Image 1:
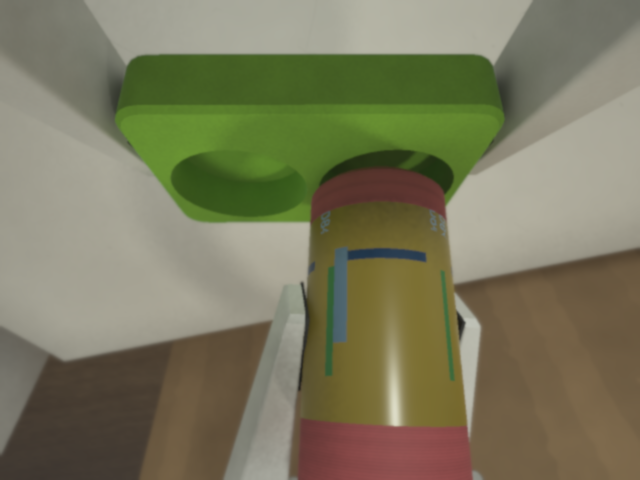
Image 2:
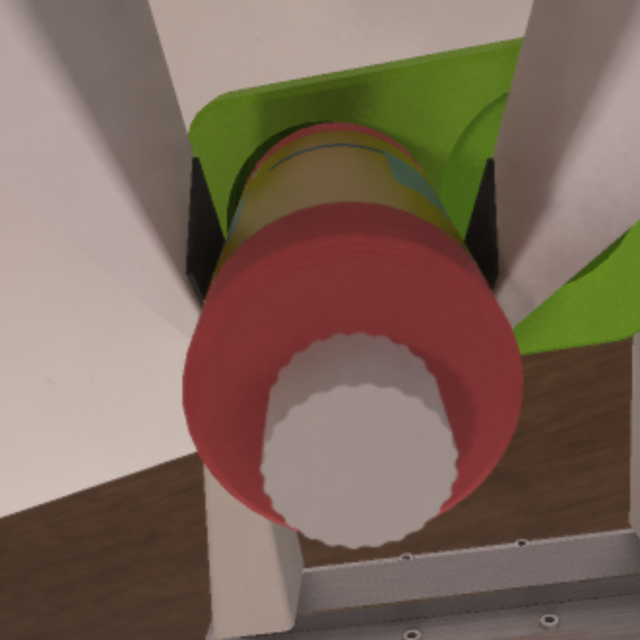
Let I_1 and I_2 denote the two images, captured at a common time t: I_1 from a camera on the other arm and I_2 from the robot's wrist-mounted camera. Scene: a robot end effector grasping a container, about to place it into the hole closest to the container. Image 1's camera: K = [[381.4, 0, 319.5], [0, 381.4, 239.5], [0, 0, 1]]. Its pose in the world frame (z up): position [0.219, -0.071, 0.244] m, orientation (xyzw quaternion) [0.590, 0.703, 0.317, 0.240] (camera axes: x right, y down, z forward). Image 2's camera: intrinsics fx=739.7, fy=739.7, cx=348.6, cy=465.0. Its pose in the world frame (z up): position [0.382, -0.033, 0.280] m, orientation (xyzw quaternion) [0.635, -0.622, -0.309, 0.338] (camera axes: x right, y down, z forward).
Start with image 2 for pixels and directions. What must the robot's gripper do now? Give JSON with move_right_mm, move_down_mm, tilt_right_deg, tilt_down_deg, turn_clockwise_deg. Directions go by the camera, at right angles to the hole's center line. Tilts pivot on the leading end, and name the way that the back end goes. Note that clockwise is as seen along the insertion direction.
{"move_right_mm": -2.5, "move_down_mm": 1.1, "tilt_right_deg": -2, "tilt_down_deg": 0, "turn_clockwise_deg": 0}
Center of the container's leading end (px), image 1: (376, 198)
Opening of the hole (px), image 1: (384, 188)
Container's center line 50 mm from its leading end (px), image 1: (380, 374)
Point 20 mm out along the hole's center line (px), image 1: (389, 250)
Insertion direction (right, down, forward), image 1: [-0.01, -0.93, 0.37]
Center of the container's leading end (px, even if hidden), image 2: (337, 228)
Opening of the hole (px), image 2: (325, 229)
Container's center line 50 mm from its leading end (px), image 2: (346, 325)
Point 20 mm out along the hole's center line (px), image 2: (322, 259)
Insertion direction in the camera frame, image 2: [0.01, -0.54, 0.84]
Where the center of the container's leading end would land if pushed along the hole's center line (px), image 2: (338, 223)
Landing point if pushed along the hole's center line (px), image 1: (375, 189)
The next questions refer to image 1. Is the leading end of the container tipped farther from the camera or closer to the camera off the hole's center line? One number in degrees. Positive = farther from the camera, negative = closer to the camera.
1
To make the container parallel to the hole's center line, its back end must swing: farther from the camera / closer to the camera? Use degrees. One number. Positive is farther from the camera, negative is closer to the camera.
1
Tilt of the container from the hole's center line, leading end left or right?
Right
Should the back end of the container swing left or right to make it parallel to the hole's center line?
Right
